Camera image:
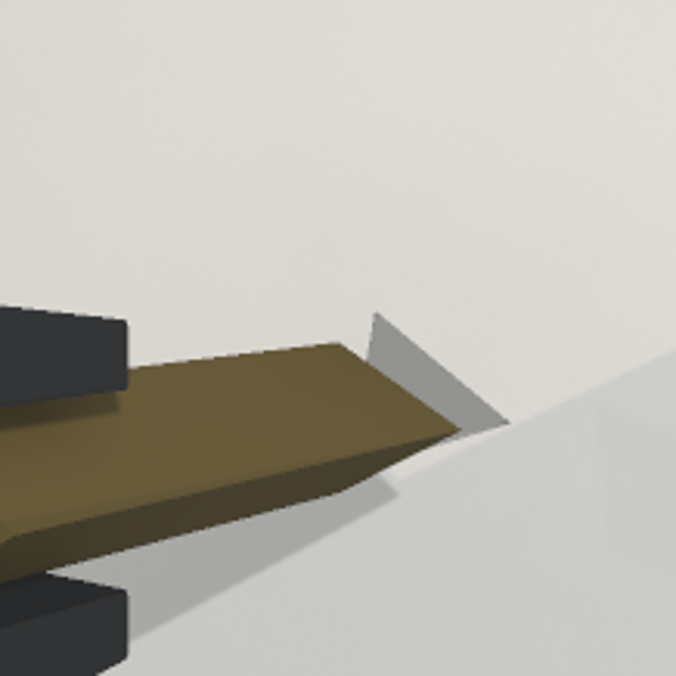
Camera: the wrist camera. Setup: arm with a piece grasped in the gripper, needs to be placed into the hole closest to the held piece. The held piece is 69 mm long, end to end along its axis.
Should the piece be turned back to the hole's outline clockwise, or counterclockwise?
clockwise

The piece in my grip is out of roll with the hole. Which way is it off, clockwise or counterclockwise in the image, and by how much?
Counterclockwise, by 10.5°.

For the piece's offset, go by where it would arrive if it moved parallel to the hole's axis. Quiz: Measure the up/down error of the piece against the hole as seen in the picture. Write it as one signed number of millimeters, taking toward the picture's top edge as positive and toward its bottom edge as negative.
+1.6 mm

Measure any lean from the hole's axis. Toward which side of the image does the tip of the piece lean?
Right

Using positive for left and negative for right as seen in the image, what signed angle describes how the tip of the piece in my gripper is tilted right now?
-22.6°

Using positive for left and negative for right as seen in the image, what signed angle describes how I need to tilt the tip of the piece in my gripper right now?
22.6°

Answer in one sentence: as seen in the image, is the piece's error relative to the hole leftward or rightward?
Its error is leftward.

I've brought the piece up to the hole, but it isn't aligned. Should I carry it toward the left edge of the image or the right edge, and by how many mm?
The right edge, 1.5 mm

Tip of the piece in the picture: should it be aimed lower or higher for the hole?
higher

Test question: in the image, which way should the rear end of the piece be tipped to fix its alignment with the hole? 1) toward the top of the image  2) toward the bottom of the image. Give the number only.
2
